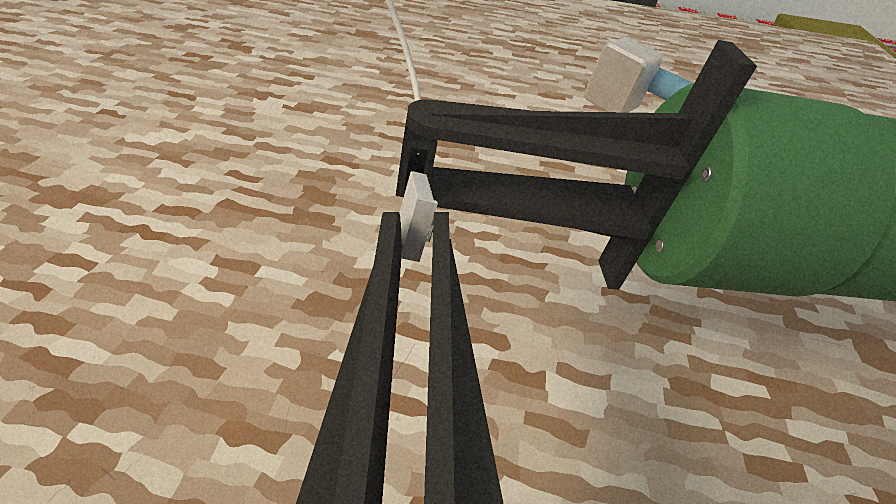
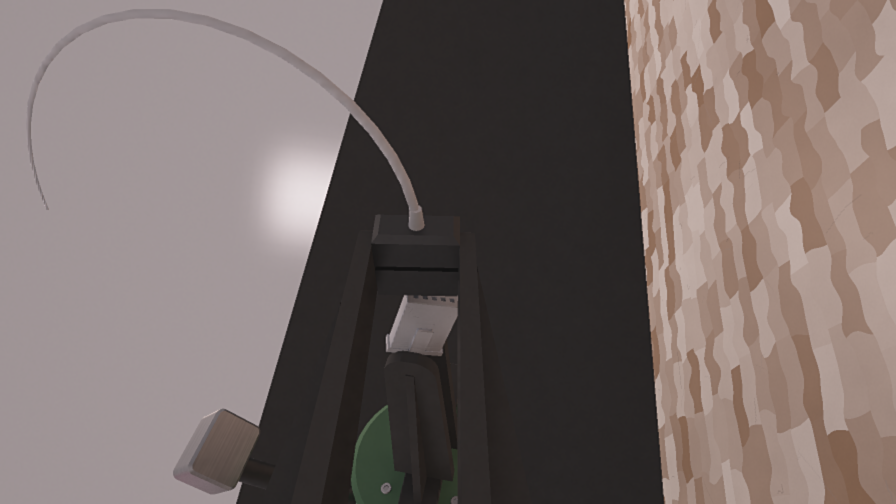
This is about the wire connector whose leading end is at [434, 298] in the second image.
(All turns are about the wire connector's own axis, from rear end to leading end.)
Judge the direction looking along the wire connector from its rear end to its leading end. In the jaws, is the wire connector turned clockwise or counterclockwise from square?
Clockwise
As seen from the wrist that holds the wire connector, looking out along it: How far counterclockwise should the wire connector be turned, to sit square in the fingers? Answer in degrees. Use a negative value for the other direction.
16.7
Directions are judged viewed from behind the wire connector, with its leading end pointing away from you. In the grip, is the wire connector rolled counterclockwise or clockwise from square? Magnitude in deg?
16.7° clockwise
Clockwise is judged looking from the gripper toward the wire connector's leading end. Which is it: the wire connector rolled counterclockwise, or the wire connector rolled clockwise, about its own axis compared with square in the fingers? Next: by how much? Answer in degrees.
16.7° clockwise
